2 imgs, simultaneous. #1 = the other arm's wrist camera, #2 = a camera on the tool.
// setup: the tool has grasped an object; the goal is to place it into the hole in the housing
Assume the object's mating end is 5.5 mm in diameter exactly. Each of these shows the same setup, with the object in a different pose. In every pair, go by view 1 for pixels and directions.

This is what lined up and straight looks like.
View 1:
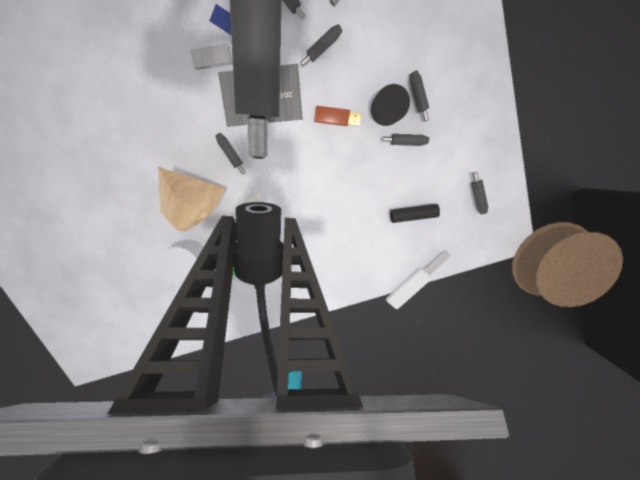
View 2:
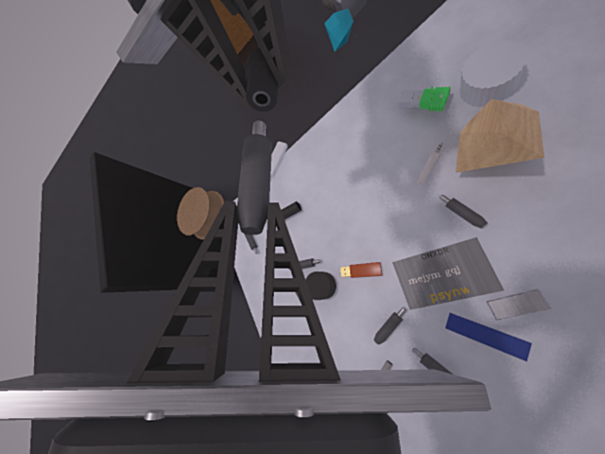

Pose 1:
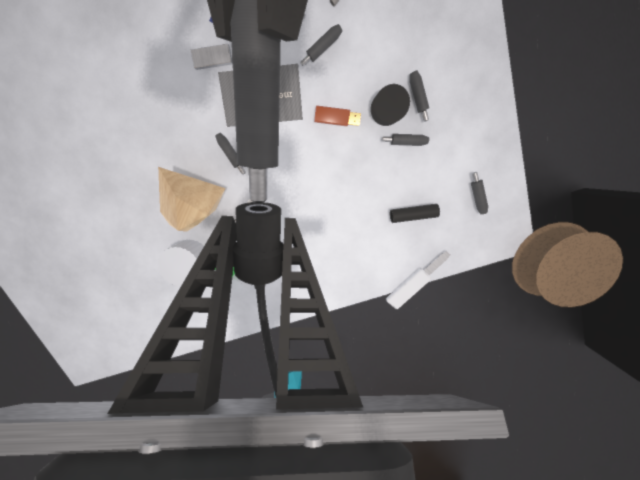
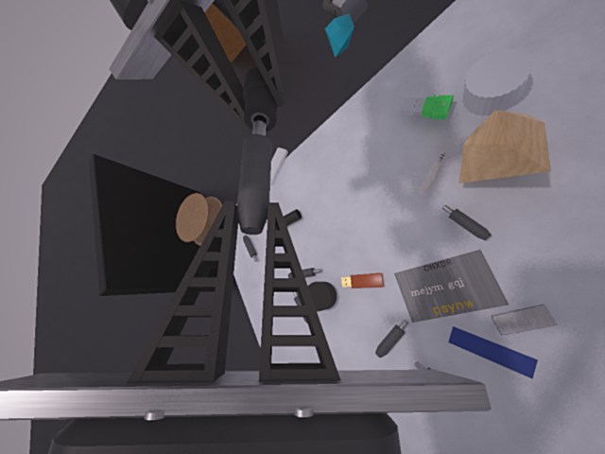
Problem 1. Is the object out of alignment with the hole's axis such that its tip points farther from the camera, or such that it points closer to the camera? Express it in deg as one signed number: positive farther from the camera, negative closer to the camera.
0.0
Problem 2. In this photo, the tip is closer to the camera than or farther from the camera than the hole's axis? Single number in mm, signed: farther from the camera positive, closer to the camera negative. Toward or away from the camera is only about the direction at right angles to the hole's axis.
0
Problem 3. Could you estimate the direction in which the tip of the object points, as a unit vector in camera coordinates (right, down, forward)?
[-0.08, 0.90, 0.42]

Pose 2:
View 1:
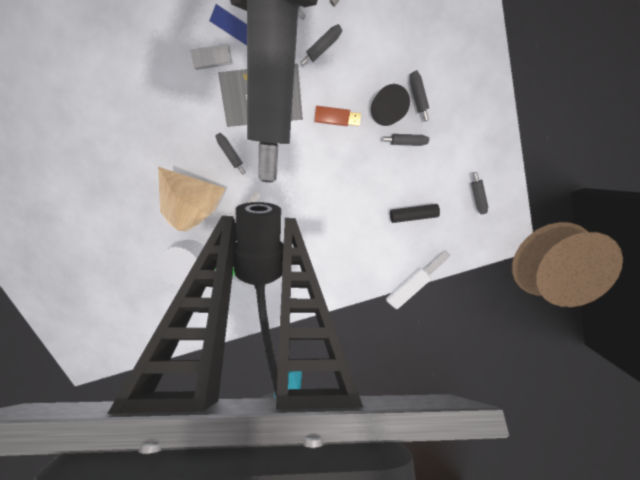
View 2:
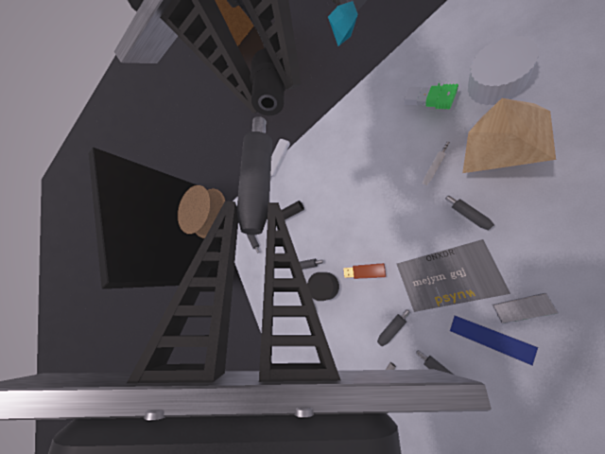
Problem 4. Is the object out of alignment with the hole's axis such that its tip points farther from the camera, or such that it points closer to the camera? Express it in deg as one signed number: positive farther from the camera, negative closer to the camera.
-1.3
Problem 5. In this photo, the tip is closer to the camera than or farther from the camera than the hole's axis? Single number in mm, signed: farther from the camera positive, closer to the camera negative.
-2
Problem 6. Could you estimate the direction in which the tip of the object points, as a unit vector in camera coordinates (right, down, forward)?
[-0.10, 0.91, 0.40]

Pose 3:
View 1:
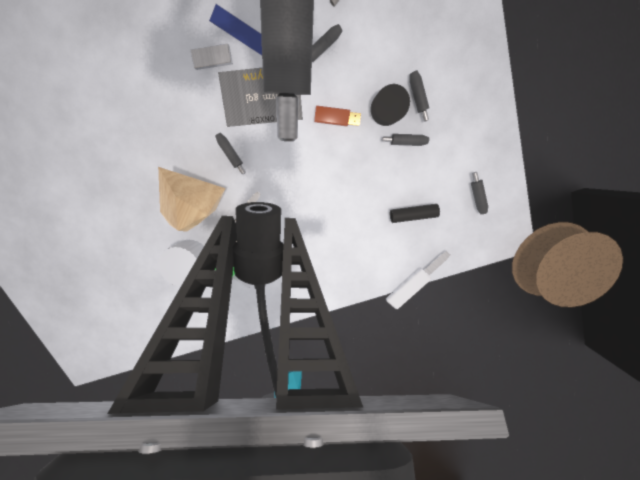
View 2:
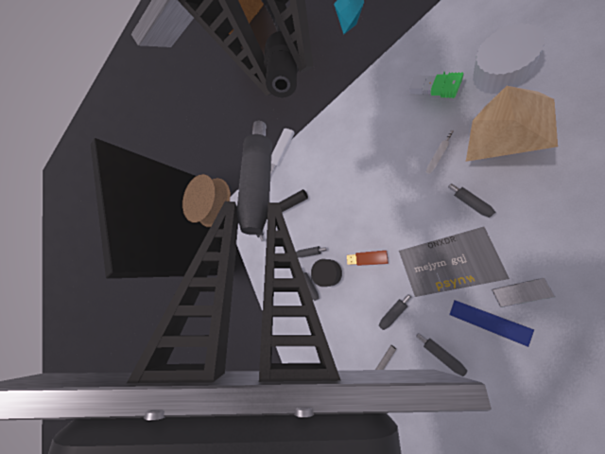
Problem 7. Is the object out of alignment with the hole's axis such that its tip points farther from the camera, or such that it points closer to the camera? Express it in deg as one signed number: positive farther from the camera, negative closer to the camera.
+1.7
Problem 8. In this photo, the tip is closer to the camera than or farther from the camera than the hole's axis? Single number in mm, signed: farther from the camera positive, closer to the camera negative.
-4
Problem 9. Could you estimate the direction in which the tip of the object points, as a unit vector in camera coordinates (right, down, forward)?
[-0.04, 0.89, 0.46]

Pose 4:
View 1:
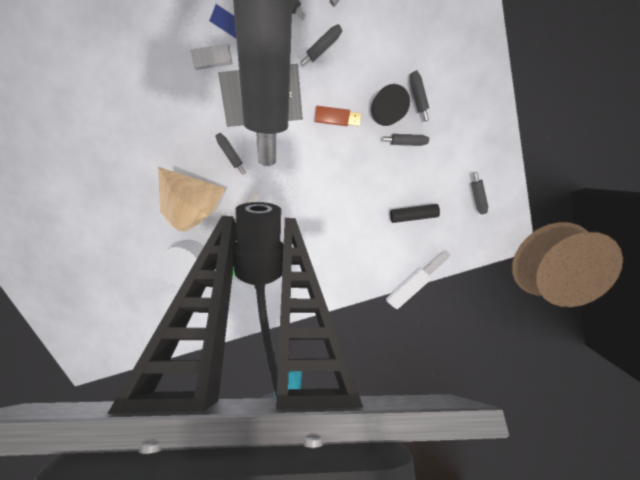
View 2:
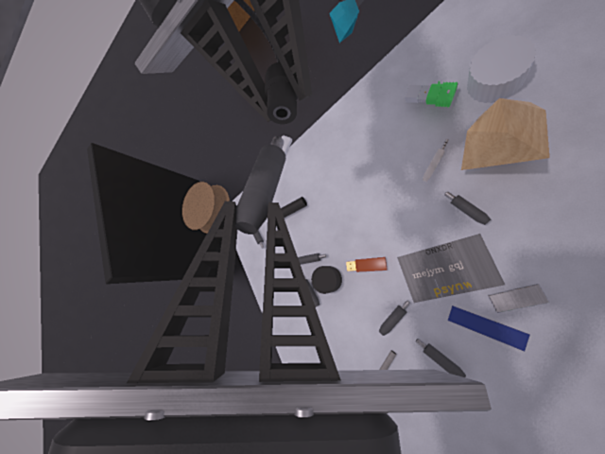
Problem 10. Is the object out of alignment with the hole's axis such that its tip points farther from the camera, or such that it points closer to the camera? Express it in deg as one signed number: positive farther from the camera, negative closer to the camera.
+18.2
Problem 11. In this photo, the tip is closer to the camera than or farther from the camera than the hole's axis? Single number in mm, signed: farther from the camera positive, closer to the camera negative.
+1
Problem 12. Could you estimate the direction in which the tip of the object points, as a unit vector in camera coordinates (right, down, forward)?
[-0.10, 0.72, 0.68]

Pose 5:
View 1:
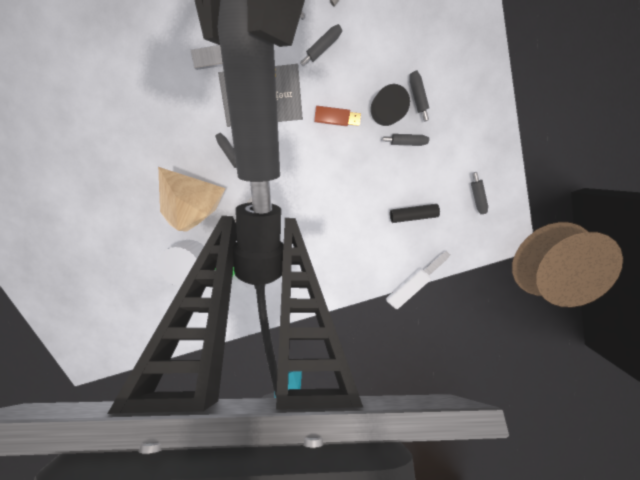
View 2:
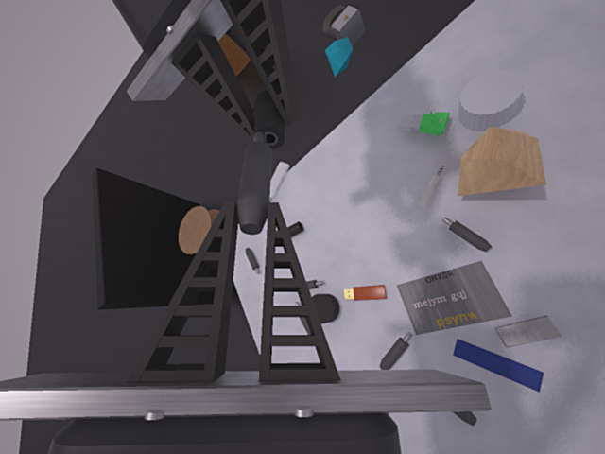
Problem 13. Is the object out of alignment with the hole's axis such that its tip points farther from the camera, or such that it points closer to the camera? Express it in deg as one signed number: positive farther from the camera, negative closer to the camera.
+3.9
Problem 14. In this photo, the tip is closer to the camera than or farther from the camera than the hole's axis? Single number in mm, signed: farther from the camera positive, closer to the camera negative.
-4
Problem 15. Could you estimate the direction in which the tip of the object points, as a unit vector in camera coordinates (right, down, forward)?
[-0.02, 0.87, 0.50]
